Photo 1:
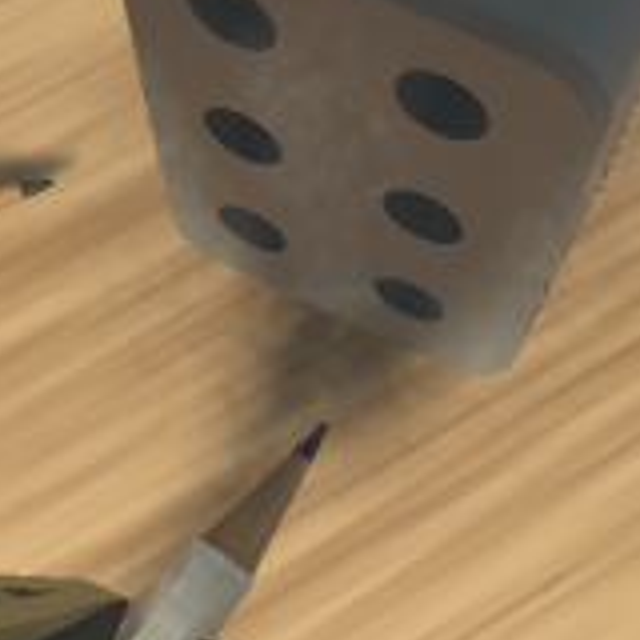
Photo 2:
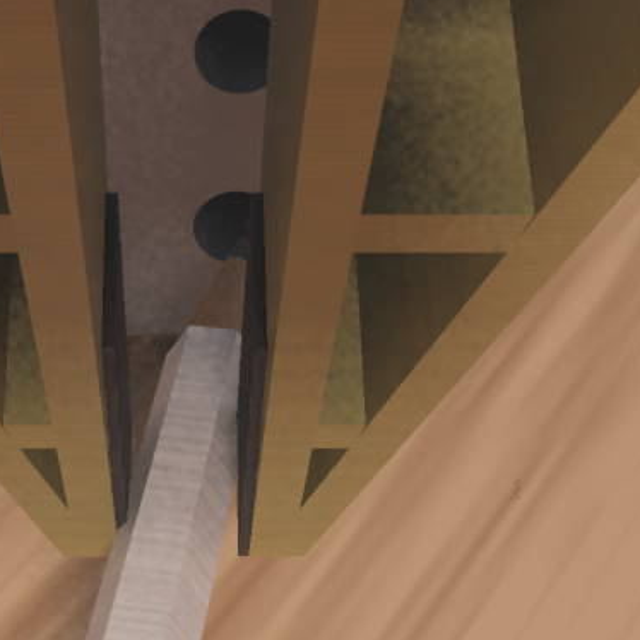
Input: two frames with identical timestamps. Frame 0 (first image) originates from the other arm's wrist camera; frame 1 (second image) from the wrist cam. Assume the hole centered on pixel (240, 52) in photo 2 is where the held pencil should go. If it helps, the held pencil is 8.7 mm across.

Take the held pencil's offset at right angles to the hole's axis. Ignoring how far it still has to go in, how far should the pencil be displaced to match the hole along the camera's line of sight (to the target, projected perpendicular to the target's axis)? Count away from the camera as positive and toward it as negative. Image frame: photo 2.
-7.9 mm

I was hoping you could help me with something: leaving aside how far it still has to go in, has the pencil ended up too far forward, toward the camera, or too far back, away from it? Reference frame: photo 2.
back

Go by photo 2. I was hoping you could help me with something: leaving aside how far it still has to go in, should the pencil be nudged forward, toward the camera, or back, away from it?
forward

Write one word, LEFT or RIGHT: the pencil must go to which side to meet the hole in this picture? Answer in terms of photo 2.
RIGHT

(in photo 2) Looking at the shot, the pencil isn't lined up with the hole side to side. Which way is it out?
Left

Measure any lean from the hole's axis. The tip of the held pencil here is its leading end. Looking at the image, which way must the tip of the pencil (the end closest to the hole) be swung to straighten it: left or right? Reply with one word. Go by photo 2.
left
